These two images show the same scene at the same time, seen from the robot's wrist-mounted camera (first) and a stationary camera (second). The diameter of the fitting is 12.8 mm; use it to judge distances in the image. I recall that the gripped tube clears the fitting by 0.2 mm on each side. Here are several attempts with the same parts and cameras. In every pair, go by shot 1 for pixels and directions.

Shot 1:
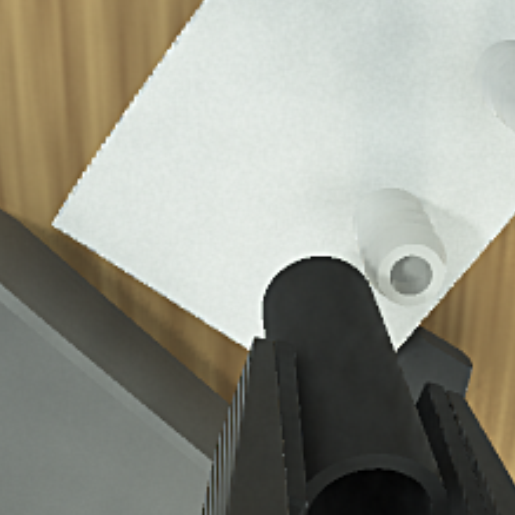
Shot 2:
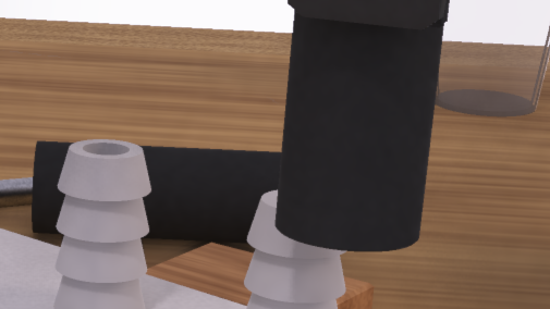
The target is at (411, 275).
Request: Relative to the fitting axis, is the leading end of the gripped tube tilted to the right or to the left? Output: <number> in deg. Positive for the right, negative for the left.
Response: -2
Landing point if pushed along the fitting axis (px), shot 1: (318, 306)
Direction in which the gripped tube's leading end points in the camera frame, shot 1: [-0.08, -0.50, 0.86]

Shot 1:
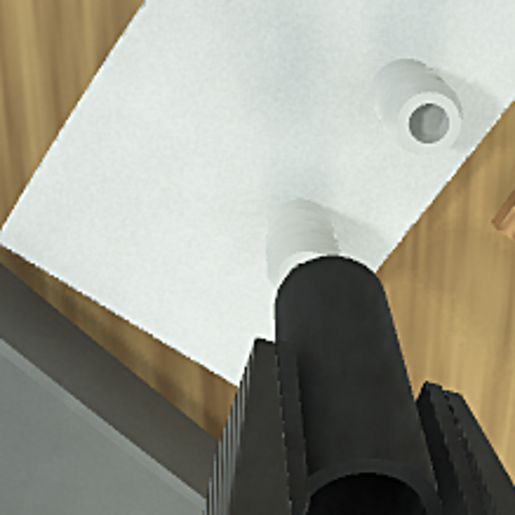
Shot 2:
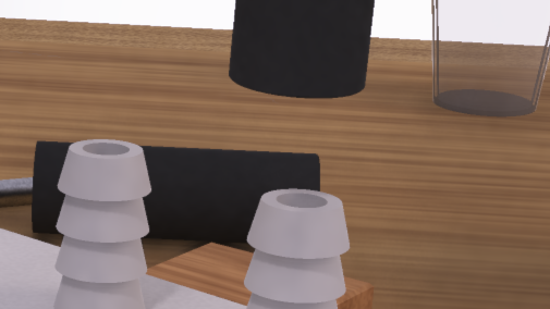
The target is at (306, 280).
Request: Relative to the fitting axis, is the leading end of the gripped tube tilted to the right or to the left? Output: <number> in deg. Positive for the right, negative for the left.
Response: 1
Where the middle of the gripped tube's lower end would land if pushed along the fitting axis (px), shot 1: (323, 270)
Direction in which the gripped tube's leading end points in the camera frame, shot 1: [-0.02, -0.51, 0.86]
